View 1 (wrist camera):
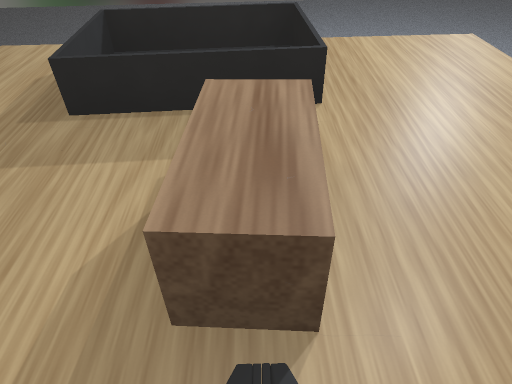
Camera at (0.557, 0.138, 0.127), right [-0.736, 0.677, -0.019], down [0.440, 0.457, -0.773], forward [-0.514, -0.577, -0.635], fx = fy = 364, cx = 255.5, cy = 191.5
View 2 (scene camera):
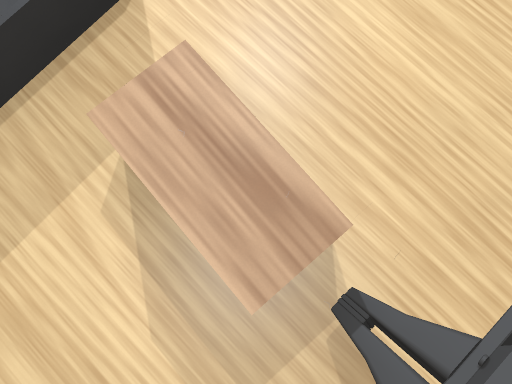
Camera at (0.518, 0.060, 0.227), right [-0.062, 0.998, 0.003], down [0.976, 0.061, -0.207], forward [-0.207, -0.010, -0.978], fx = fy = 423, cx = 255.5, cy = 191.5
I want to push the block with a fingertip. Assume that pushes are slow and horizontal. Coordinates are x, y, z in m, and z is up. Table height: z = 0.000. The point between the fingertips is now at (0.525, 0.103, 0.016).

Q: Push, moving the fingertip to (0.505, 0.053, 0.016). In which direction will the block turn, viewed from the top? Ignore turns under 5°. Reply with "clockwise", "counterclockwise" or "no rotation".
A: clockwise

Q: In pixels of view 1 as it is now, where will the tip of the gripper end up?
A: (212, 252)
